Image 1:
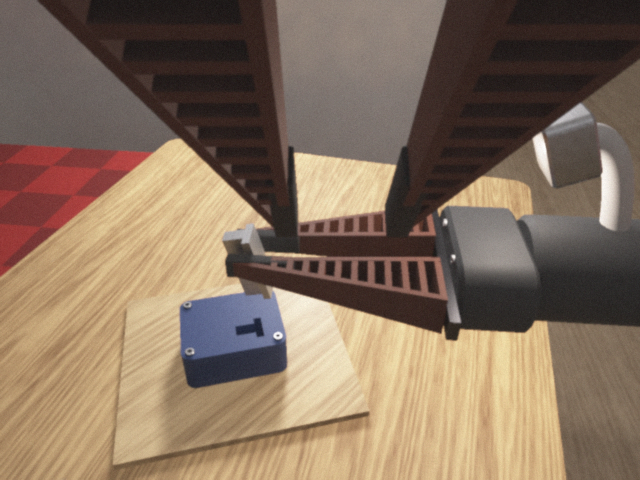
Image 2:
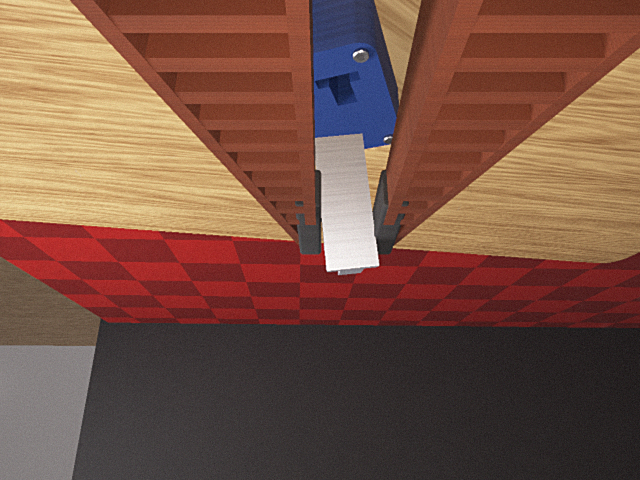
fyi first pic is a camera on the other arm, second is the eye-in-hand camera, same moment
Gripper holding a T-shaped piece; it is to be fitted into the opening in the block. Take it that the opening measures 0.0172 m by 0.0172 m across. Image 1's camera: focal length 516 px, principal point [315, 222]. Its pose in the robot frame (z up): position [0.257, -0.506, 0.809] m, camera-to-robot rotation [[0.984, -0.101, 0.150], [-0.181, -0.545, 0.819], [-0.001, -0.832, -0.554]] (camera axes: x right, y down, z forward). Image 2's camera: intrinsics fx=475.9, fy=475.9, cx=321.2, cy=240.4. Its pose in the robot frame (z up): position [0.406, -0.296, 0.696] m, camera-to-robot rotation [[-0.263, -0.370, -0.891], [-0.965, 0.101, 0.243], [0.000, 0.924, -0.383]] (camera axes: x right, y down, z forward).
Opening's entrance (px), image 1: [249, 328]
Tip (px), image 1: [259, 289]
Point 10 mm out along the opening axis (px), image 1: [248, 317]
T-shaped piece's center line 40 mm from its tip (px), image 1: [240, 241]
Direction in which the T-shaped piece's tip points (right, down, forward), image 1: [0.22, 0.76, 0.61]
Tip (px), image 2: [336, 145]
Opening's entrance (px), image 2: [342, 90]
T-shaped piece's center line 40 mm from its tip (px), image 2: [349, 256]
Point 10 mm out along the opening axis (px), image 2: [342, 111]
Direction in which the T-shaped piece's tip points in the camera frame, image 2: [-0.10, -0.98, 0.18]
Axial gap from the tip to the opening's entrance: 31.3 mm
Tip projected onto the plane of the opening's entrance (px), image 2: [335, 75]
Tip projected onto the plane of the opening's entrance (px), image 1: [262, 326]
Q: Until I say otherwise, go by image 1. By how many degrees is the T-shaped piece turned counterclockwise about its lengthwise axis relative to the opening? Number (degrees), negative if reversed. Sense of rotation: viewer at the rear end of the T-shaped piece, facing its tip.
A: -18
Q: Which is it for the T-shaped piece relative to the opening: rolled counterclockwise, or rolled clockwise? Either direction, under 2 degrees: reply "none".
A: Clockwise
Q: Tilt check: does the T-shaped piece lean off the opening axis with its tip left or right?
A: Right
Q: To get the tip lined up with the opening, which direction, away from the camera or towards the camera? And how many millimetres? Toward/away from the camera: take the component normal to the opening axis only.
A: Towards, 0.6 mm
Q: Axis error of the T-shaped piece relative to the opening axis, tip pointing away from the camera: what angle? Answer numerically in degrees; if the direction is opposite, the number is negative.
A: 3
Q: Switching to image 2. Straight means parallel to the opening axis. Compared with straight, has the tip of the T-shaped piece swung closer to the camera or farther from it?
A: closer
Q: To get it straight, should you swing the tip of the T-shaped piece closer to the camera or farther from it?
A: farther
